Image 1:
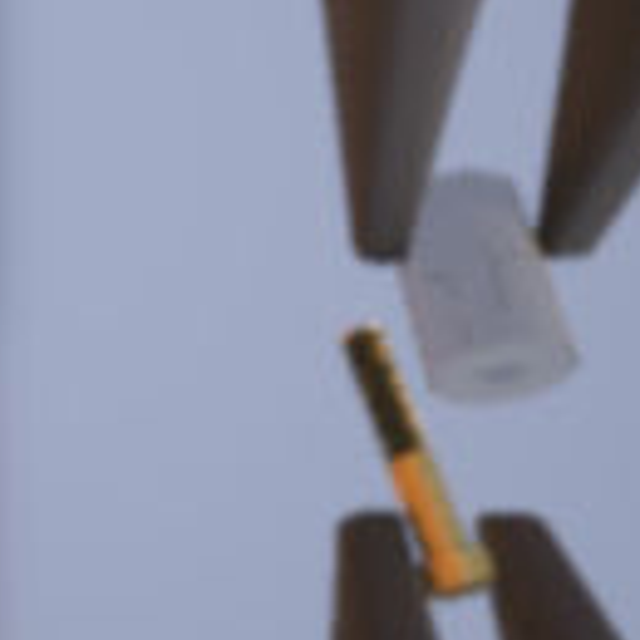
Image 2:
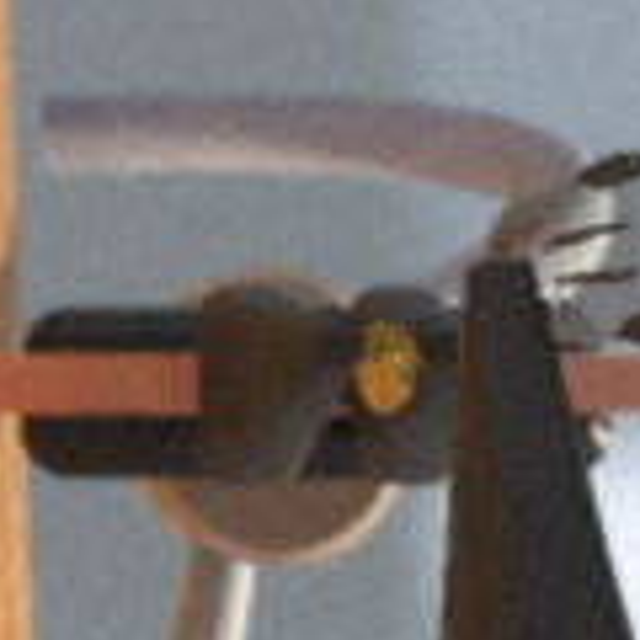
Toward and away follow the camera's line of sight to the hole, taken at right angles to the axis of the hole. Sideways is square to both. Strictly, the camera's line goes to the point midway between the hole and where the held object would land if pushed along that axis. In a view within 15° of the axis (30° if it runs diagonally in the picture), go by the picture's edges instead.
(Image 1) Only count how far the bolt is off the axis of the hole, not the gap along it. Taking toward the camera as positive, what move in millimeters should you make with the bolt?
-19 mm

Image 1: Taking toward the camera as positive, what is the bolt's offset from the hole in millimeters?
19 mm

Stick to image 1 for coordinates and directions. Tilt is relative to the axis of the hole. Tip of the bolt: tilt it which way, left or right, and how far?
7.0° to the right

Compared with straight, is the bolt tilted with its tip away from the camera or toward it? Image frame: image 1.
It's tilted with its tip toward the camera.

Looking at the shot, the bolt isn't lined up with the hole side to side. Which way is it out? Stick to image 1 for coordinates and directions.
Left

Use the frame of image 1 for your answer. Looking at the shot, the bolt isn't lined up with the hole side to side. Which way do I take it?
Right
